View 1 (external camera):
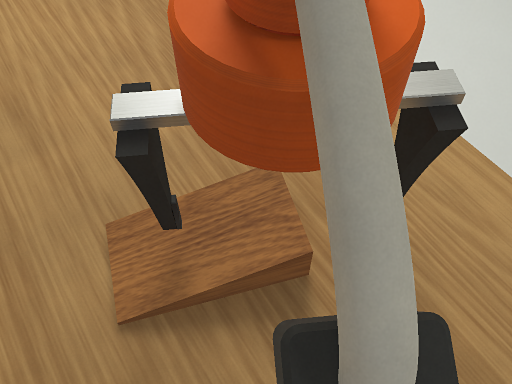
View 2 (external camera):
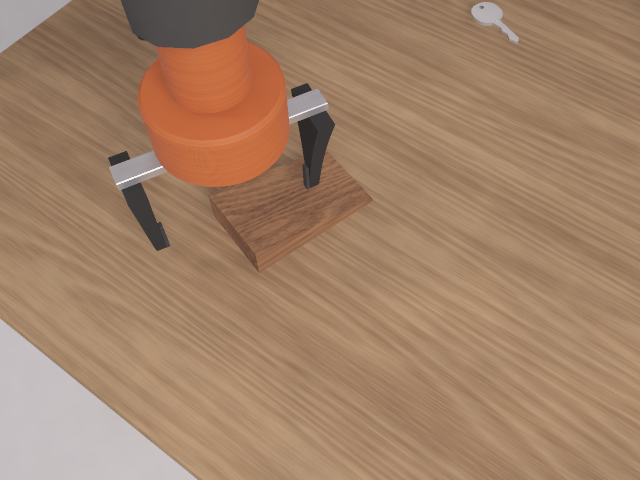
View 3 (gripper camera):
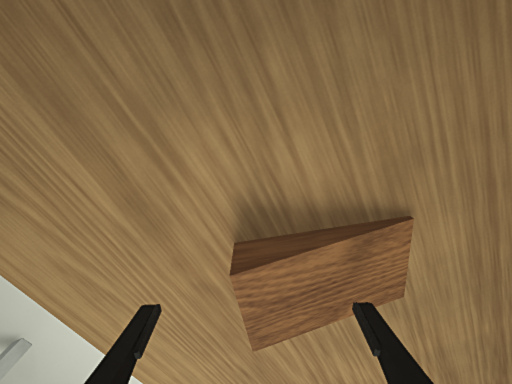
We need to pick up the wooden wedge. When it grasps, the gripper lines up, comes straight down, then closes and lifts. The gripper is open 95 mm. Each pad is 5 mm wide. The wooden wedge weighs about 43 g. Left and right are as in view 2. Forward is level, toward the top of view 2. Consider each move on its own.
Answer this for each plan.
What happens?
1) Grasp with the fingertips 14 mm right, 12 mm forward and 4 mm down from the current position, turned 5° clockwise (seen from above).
It slips out of the fingers as they lift.
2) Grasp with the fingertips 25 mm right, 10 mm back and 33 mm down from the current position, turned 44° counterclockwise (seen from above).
A finger hits the wooden wedge on the way in.
